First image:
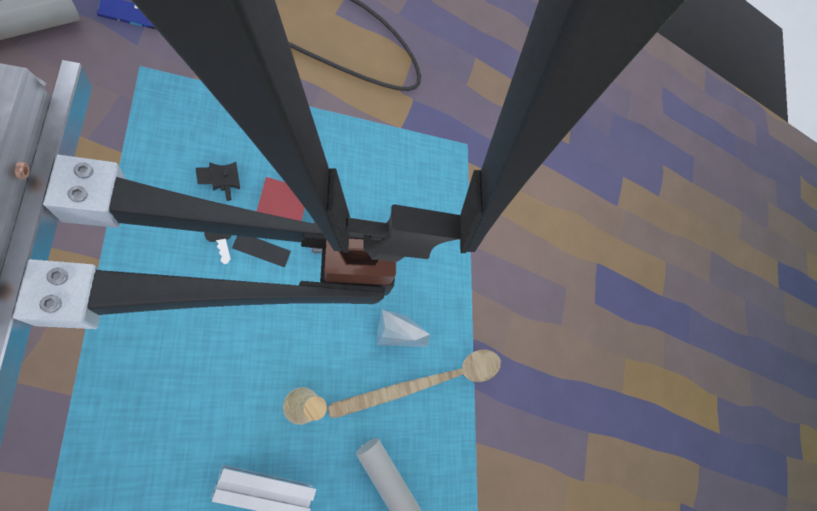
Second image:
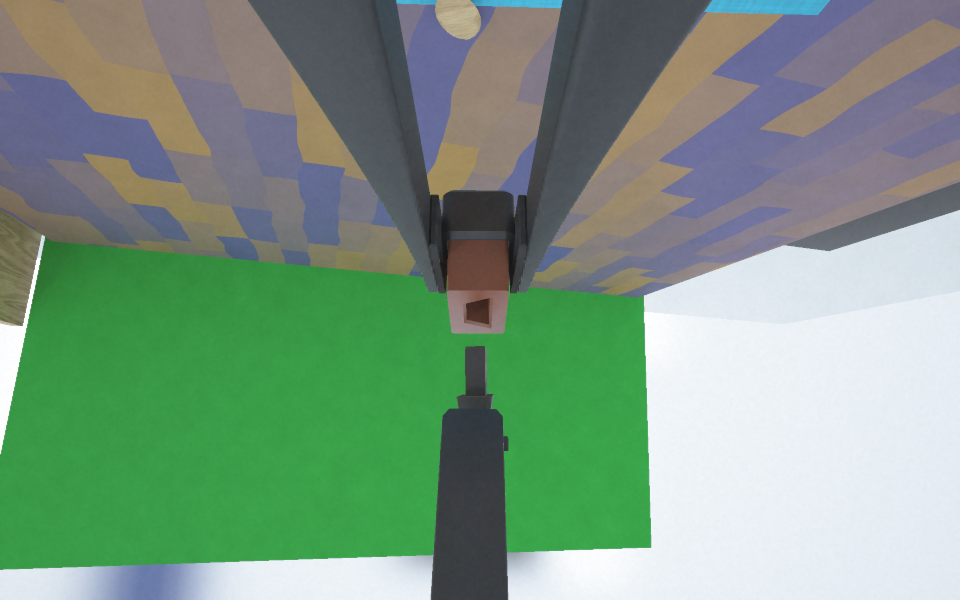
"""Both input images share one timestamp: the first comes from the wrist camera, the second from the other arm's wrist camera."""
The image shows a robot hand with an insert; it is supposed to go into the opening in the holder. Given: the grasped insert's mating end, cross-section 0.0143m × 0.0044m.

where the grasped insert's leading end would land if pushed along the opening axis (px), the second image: (476, 325)
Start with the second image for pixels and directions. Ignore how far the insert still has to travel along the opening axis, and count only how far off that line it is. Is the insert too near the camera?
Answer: No
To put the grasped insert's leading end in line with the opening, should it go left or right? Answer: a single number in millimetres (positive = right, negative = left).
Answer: 0
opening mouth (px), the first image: (361, 257)
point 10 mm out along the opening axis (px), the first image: (363, 247)
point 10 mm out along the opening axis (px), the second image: (477, 357)
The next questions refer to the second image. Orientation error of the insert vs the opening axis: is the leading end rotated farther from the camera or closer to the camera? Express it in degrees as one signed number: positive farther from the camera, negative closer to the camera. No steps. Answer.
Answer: -16
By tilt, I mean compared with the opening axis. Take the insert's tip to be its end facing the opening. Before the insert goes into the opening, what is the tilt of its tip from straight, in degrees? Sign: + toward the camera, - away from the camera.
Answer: +16°
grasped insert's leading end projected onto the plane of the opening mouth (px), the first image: (381, 259)
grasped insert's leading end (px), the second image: (476, 347)
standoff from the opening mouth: 5 mm
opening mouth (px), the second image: (477, 313)
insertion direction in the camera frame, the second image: [0.00, -0.91, 0.42]
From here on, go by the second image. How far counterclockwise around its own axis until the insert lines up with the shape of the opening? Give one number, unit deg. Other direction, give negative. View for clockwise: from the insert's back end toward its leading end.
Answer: -3
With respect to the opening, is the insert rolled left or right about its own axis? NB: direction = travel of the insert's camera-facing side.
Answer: left
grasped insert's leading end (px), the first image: (383, 254)
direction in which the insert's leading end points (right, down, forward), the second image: [-0.01, -0.99, 0.15]
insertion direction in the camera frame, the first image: [-0.18, 0.30, 0.94]
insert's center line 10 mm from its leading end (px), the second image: (476, 392)
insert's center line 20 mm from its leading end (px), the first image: (411, 234)
